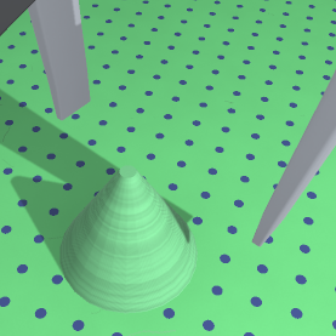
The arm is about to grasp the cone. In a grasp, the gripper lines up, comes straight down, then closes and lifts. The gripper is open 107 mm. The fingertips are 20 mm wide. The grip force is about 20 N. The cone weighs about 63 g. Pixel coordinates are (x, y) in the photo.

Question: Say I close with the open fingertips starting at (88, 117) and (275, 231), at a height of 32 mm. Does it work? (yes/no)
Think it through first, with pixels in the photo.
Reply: Way in: clear.
Between the pads: nothing. They close 5 mm to the side of it.
Answer: no
